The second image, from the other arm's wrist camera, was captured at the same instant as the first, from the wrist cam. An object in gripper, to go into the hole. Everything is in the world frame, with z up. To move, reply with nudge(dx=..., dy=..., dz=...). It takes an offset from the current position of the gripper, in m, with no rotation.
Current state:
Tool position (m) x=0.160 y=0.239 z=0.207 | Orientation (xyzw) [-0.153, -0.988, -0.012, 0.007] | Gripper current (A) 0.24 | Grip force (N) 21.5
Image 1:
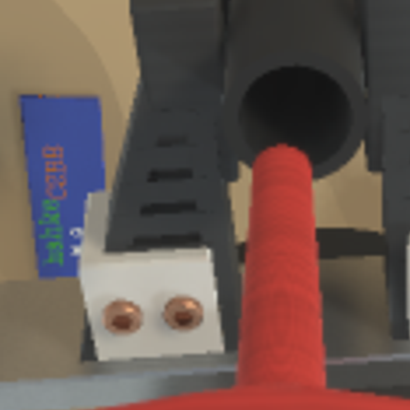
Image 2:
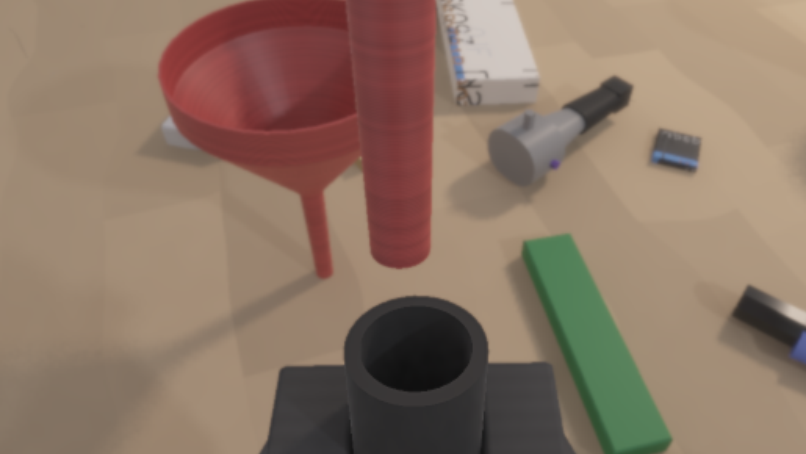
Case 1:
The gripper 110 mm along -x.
nudge(dx=-0.110, dy=0.000, dz=0.000)
